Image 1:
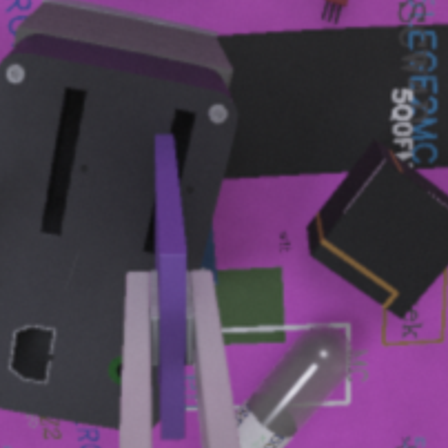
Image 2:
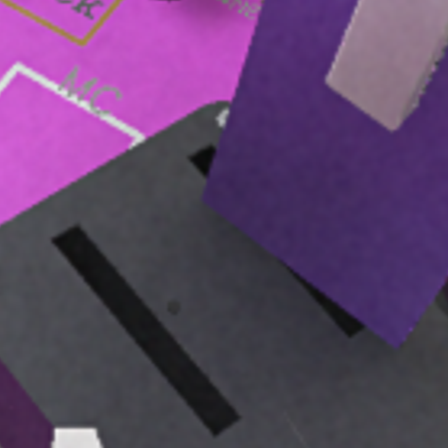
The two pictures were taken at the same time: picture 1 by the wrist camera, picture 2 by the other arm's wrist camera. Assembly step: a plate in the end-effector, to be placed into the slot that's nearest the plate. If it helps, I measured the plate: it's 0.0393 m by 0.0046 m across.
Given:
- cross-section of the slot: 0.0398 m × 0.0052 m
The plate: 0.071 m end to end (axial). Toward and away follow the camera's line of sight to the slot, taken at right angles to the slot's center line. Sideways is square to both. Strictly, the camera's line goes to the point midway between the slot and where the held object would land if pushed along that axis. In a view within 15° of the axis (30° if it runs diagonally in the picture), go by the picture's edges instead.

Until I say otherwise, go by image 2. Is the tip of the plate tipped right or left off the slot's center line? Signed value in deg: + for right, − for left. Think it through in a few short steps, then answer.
Tip at (305, 264)
30 mm back along its center line: (357, 157)
If it were straight, that would be at (357, 157)
The difference has a component of 0.0 px left
At about 7.17 px/mm, that's 0.0 / 7.17 = 0.0 mm
Its back end leans asin(0.0 / 30) = 0° that way
Answer: 0
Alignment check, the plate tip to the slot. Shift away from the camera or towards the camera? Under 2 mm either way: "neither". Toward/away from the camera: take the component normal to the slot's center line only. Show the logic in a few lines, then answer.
Image 2: tip at (305, 264), slot at (279, 236)
Image 1: tip at (164, 207), slot at (168, 185)
Let g be the gap along the axis, d the offset away from image 2's camera, and s the offset to the right in image 2
s ≈ 5.7 mm
In image 2 it looks -2.3 mm out along the axis: 0.56 g + 0.83 d - 0.02 s = -2.3
In image 1 it looks -1.7 mm across the axis (right is positive): 0.98 d + 0.18 s = -1.7
Solving: g = 0.2 mm, d = -2.8 mm
Answer: away
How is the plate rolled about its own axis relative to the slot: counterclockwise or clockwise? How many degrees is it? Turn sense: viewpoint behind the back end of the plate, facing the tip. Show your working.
Across its tip, its midline runs from (208, 191) to (404, 340)
Matched to the slot, that would run from (226, 177) to (387, 356)
So it's rolled about 12° counterclockwise
Answer: counterclockwise, 12°
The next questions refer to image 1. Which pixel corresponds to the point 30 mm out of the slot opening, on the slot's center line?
(172, 231)
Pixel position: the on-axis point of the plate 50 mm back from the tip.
(169, 299)
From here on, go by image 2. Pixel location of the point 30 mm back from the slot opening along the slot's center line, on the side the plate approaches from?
(326, 126)
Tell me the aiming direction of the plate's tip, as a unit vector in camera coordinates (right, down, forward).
[-0.11, 0.49, 0.86]
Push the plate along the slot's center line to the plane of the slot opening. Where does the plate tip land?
(305, 265)
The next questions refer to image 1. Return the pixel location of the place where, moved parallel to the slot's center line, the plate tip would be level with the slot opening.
(164, 207)
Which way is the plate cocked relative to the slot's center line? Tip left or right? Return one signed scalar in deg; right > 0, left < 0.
0
